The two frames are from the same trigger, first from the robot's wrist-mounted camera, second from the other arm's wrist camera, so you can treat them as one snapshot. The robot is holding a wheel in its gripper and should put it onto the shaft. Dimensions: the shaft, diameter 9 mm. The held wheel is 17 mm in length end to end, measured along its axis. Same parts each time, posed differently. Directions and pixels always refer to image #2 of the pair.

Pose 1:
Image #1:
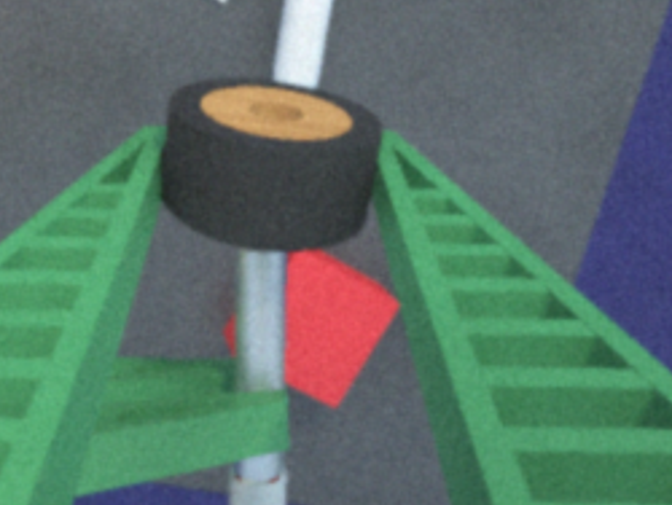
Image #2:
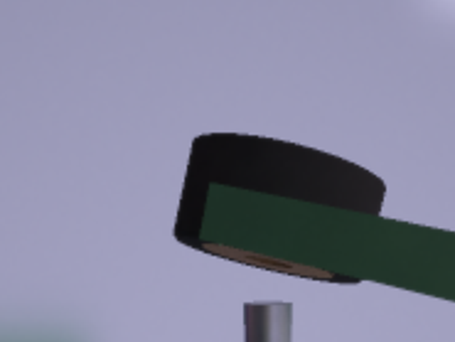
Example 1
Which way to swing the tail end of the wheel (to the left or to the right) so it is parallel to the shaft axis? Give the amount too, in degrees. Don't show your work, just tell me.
left, 13°
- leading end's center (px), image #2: (267, 261)
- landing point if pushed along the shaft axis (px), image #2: (267, 303)

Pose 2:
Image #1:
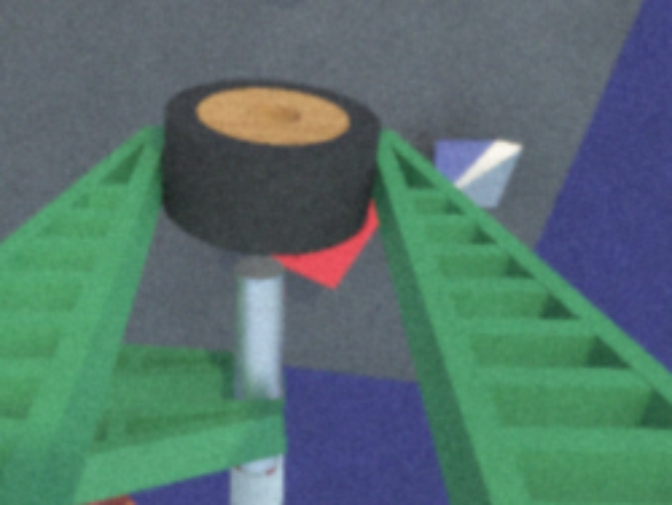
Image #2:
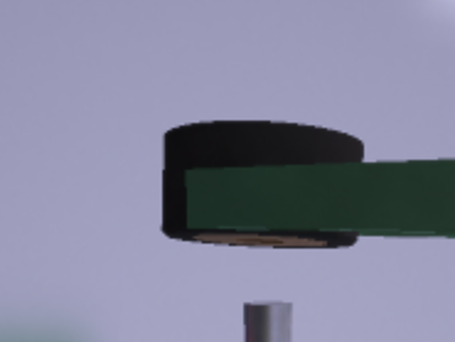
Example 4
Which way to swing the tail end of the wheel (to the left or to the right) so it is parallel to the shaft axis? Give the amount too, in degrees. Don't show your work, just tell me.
left, 3°
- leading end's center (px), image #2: (259, 241)
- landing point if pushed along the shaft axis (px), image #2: (260, 302)

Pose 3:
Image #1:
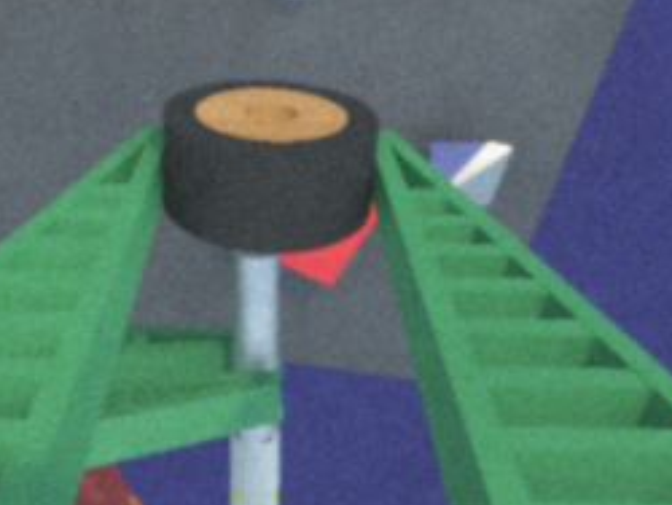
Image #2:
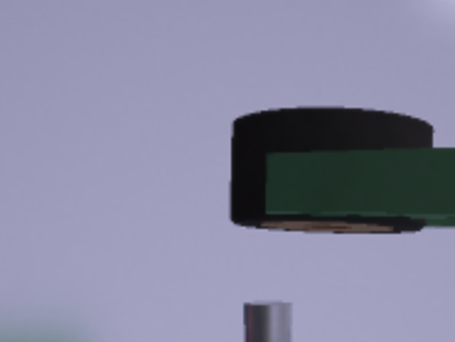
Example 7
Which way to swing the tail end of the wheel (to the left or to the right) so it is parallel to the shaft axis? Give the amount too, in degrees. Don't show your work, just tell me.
left, 2°
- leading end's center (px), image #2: (326, 227)
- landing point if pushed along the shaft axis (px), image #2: (325, 302)

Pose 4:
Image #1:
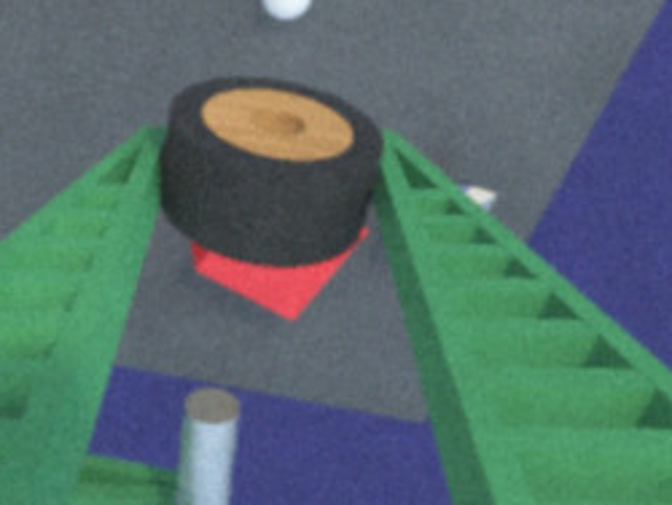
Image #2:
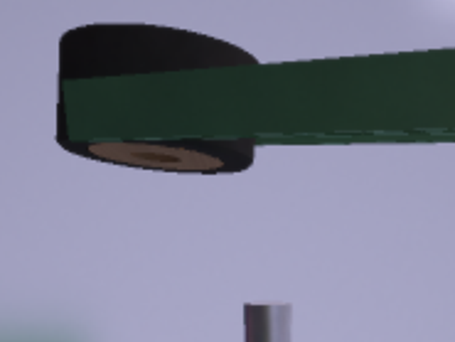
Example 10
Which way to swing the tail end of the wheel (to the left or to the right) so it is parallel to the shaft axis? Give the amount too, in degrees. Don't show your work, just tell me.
left, 5°
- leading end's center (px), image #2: (156, 157)
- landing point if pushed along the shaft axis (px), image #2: (160, 301)

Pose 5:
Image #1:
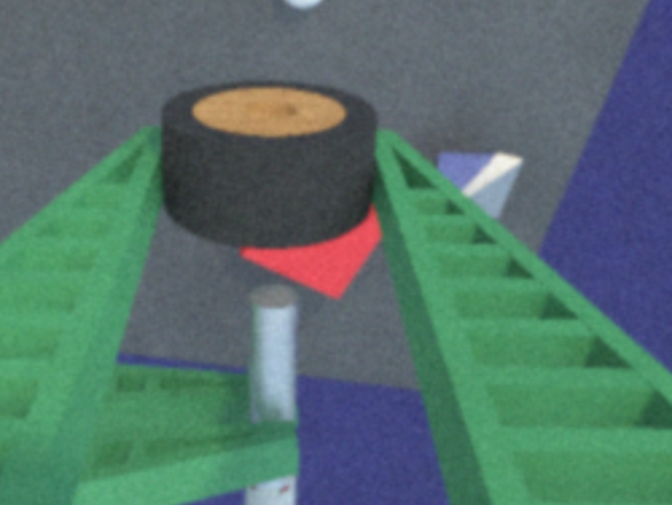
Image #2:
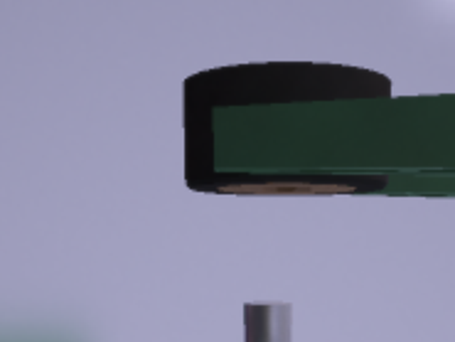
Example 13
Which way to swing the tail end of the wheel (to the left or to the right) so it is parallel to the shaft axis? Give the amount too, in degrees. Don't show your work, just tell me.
0°
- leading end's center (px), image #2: (286, 189)
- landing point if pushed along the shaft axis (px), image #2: (285, 303)
